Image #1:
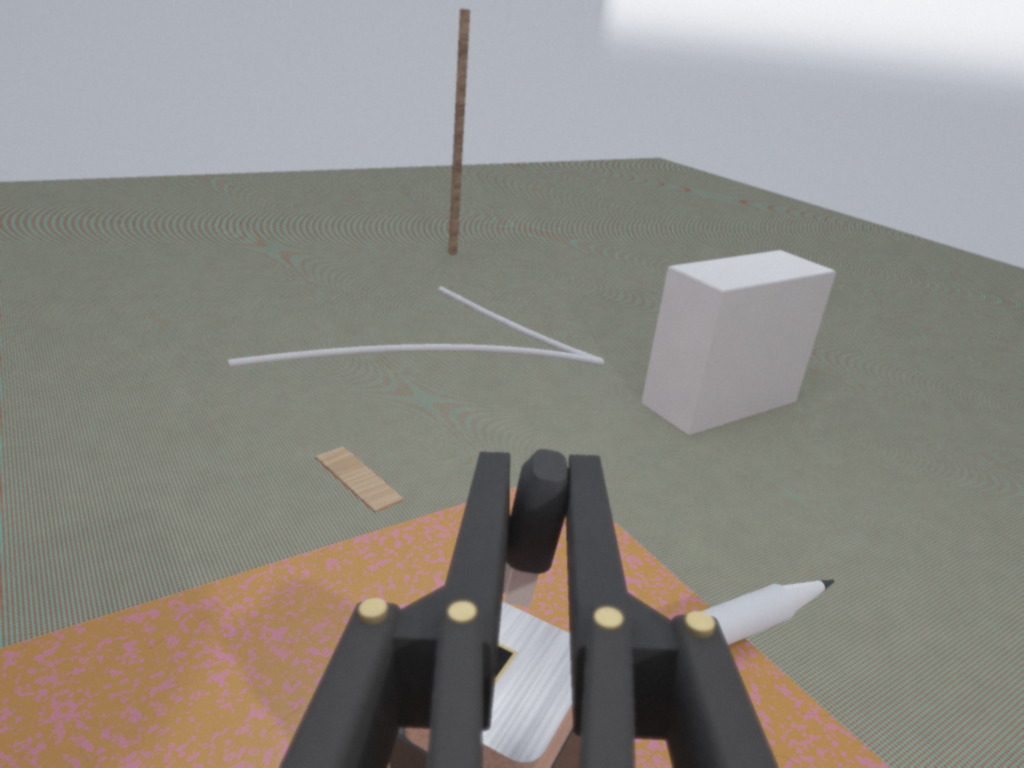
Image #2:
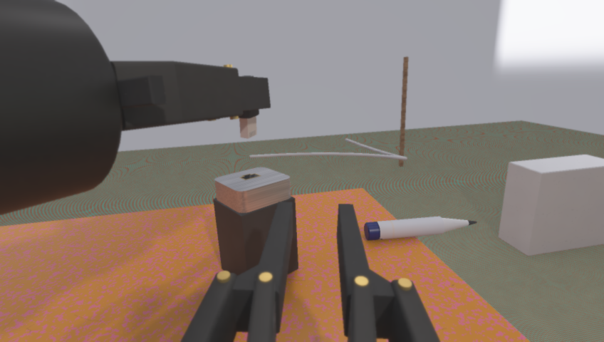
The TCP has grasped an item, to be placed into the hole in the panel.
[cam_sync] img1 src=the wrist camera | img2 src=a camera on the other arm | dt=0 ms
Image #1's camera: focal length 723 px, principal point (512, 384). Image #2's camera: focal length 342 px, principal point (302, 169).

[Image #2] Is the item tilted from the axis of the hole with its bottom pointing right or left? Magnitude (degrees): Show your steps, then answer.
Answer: Bottom at (248, 136)
10 mm back along its center line: (248, 122)
If it were straight, that would be at (247, 122)
The difference has a component of 0.5 px right
At about 1.41 px/mm, that's 0.5 / 1.41 = 0.4 mm
Its tail end leans asin(0.4 / 10) = 2° that way, so its bottom points left
Answer: 2° left

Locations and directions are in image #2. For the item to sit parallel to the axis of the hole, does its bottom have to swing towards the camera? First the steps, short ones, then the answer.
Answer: If it were straight, the item would be seen about 79° from end-on
It's seen about 73° from end-on
Its tail end leans 79 - 73 = 6° towards the camera, so its bottom points away from the camera
Answer: yes

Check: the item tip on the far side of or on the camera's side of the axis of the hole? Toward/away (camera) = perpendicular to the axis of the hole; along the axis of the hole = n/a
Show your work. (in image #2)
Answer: Image #2: bottom at (248, 136), hole at (250, 176)
Image #1: bottom at (518, 588), hole at (492, 661)
Let g be the gap along the axis, d the offset away from image #2's camera, and s the offset to the right in image #2
s ≈ 1.5 mm
In image #2 it looks 29.5 mm out along the axis: 0.95 g + 0.3 d = 29.5
In image #1 it looks 4.6 mm across the axis (right is positive): -0.57 d + 0.82 s = 4.6
Solving: g = 32.9 mm, d = -5.9 mm
Answer: camera's side

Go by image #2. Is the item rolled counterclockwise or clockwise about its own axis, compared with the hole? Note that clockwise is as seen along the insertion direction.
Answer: counterclockwise

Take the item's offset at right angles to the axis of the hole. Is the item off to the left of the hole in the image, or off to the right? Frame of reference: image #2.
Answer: It's off to the right.

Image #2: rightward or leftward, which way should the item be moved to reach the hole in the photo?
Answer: leftward
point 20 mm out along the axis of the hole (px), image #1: (498, 611)
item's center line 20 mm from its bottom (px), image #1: (532, 533)
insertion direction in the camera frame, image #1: [-0.09, 0.88, 0.47]
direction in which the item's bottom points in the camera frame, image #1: [-0.17, 0.83, 0.53]
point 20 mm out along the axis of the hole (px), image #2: (248, 151)
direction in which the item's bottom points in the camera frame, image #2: [-0.01, 0.92, 0.39]
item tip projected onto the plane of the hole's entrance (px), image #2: (252, 178)
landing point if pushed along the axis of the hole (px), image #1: (507, 674)

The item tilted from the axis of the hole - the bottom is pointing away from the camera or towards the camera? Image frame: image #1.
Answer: away

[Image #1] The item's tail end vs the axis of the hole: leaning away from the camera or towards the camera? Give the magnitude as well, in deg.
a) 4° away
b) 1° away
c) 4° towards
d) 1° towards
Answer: c
